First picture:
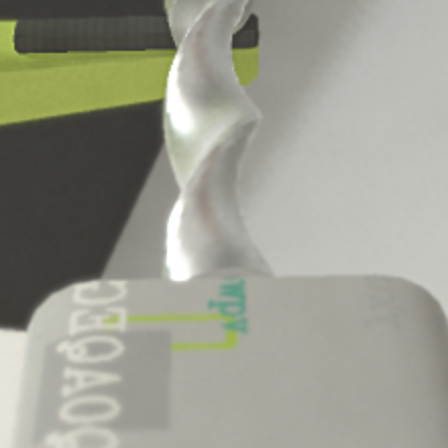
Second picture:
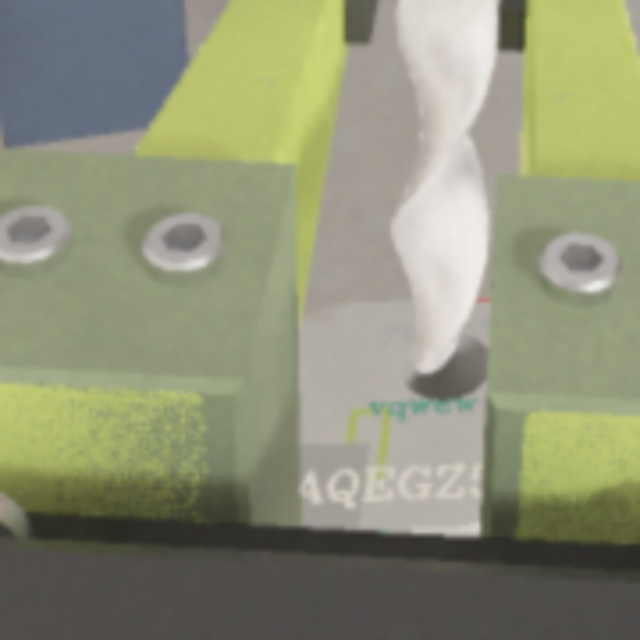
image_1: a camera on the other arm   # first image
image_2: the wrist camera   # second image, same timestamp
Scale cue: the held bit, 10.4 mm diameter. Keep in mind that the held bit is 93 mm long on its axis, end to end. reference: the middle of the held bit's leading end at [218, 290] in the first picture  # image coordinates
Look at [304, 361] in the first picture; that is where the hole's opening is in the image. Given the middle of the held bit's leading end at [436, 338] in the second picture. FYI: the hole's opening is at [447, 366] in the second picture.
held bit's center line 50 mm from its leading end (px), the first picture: [209, 9]
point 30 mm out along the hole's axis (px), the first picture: [285, 189]
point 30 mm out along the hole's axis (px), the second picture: [420, 159]
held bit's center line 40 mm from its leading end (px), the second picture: [446, 34]
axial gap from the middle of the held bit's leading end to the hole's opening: 11.0 mm
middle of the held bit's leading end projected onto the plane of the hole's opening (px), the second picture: [446, 412]
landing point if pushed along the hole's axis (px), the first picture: [221, 360]
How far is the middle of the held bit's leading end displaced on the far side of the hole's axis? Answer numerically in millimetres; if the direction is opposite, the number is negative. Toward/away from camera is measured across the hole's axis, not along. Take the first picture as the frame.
-0.8
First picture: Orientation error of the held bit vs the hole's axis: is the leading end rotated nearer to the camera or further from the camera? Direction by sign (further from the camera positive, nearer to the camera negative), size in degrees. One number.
7
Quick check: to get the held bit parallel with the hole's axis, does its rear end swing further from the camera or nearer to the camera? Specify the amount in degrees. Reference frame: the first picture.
further, 7 deg
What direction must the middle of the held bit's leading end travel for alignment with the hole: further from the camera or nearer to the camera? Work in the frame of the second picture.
further
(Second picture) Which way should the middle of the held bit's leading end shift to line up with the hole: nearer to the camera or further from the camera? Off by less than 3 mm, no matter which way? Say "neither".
further
